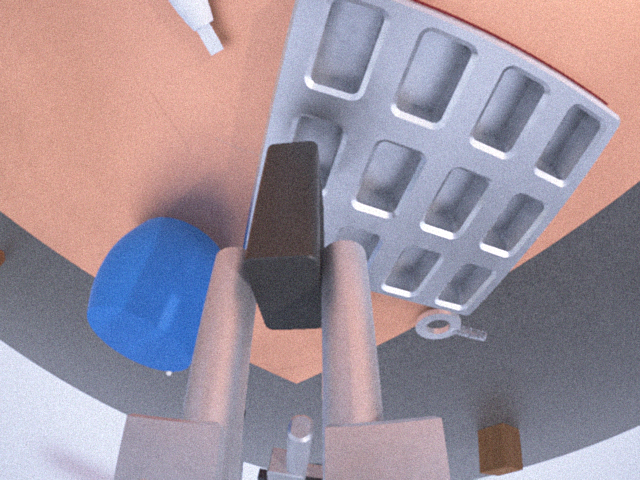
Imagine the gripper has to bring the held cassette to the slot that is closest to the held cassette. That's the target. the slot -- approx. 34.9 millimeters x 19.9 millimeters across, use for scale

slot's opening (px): (311, 158)
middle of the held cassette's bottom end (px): (297, 179)
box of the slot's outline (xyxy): [281, 116, 345, 195]
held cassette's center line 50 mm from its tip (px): (289, 276)
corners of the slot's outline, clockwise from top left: (298, 116), (345, 130), (322, 195), (281, 183)
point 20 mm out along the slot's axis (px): (303, 183)
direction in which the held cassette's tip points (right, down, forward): [0.00, -0.70, 0.72]
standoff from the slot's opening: 16 mm
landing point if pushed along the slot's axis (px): (303, 159)

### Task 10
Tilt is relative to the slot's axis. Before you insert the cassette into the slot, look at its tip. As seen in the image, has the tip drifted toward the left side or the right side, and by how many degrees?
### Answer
The left side, 8 degrees

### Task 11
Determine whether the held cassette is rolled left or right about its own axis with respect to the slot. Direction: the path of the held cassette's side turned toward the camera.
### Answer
left

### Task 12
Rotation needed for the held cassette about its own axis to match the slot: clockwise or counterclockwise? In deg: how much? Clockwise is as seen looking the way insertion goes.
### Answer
clockwise, 20 degrees

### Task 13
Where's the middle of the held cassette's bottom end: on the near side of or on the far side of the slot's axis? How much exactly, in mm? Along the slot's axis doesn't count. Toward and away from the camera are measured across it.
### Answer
far side, 2 mm

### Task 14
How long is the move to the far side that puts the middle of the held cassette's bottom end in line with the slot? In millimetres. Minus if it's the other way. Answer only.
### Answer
-2
